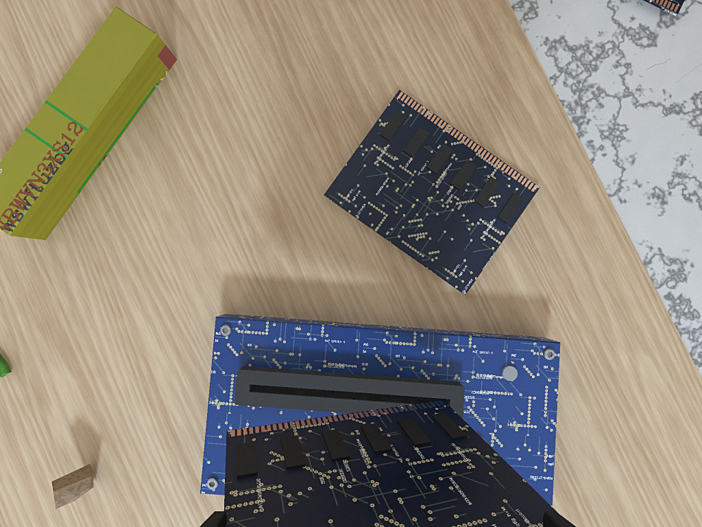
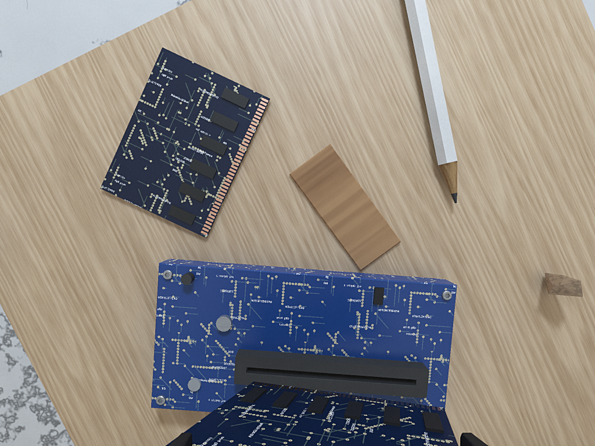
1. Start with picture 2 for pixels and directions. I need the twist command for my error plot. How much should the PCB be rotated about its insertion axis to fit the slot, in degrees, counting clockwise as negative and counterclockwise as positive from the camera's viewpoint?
-4°

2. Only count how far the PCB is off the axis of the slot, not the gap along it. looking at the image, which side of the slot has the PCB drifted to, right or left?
right

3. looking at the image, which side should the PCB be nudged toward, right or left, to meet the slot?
left

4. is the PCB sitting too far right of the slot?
yes

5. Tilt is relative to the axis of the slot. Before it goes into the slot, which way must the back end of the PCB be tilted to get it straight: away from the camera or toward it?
The back end must be tilted 16° away from the camera.

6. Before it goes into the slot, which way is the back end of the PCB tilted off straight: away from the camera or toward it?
The back end is tilted 16° toward the camera.

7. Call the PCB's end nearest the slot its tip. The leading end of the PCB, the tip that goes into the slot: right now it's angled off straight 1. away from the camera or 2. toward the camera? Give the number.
1

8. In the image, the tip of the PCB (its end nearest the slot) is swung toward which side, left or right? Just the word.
right

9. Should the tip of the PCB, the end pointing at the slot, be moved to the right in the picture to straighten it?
No

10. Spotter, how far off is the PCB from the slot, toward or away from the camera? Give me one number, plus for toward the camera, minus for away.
+1 mm

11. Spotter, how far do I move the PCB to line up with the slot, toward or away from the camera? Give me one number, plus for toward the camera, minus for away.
-1 mm
